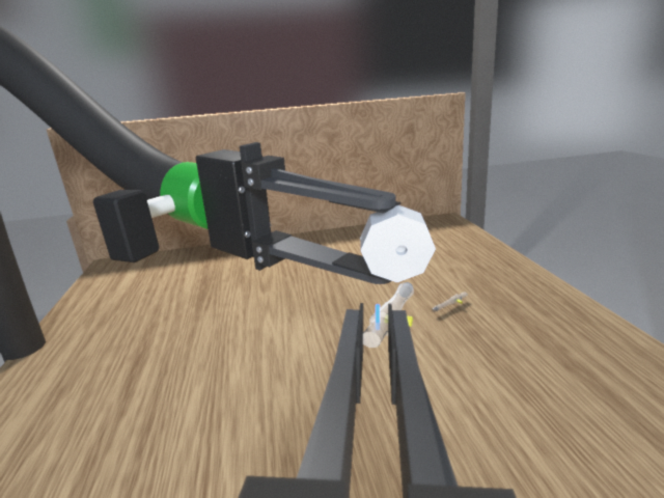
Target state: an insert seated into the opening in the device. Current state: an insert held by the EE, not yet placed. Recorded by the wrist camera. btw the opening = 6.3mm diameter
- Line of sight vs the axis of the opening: 25°
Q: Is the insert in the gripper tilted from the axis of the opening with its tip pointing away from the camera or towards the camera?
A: Away
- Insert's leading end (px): (407,287)
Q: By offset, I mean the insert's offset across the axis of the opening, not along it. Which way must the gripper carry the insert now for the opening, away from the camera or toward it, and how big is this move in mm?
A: Toward the camera, 7 mm.
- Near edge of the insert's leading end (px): (407,282)
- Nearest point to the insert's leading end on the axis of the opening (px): (407,274)
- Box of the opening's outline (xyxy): [396, 245, 407, 255]
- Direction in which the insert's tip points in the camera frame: [0.37, -0.22, 0.90]
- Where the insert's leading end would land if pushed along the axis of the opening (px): (401,261)
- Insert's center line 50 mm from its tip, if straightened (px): (423,350)
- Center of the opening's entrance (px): (401,250)
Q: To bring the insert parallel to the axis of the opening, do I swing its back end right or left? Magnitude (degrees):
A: Right, 16°
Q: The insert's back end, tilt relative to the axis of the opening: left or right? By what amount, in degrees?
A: Left, 16°
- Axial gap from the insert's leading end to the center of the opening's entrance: 29 mm
